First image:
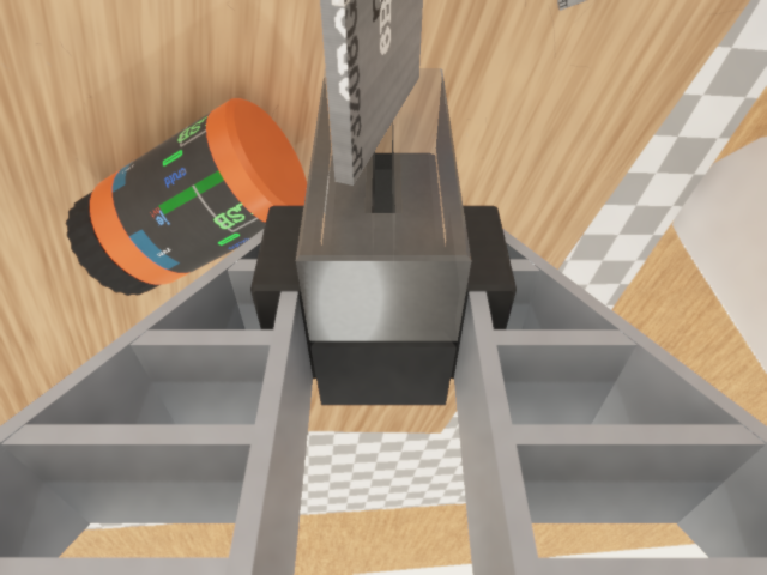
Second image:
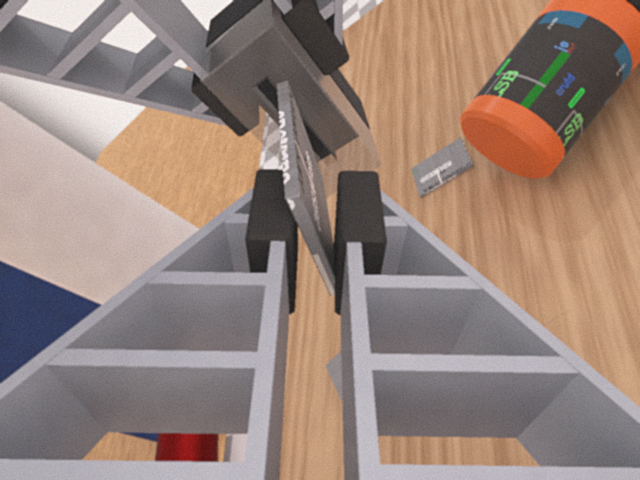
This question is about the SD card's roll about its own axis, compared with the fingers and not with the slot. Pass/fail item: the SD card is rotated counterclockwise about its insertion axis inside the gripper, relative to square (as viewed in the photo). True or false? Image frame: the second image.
True
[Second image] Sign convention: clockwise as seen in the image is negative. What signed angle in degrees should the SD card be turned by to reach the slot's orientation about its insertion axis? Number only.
19
